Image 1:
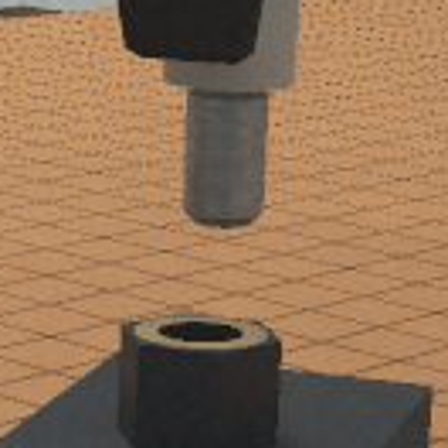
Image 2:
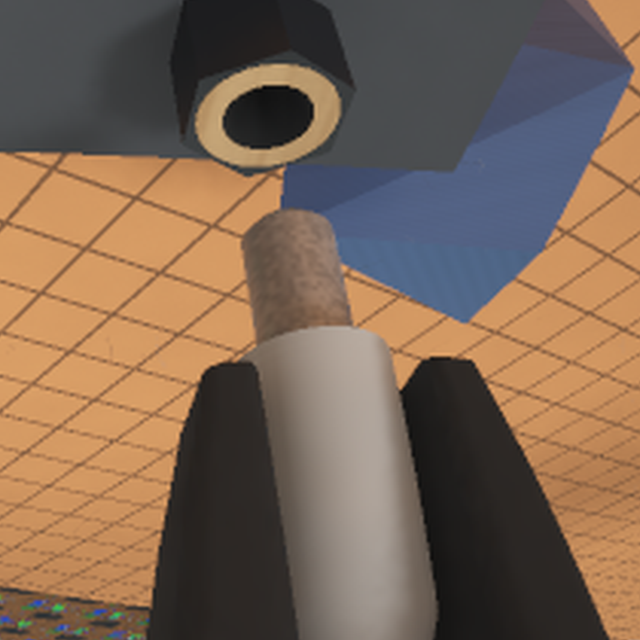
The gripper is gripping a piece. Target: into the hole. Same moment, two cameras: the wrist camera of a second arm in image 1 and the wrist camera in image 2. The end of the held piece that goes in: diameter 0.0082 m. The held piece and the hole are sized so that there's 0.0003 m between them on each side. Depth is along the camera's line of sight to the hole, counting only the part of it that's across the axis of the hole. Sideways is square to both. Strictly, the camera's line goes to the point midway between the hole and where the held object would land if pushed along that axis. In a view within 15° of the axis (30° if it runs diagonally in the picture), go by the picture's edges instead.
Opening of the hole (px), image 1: [200, 332]
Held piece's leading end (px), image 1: [222, 222]
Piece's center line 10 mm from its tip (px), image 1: [226, 122]
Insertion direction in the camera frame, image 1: [-0.03, 0.94, 0.35]
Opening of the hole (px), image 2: [268, 117]
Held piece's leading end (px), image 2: [284, 228]
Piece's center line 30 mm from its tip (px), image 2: [339, 561]
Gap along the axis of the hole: 11 mm
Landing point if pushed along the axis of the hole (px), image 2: [264, 130]
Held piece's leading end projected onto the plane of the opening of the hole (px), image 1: [217, 334]
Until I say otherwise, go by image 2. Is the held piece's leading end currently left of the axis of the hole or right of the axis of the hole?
Left
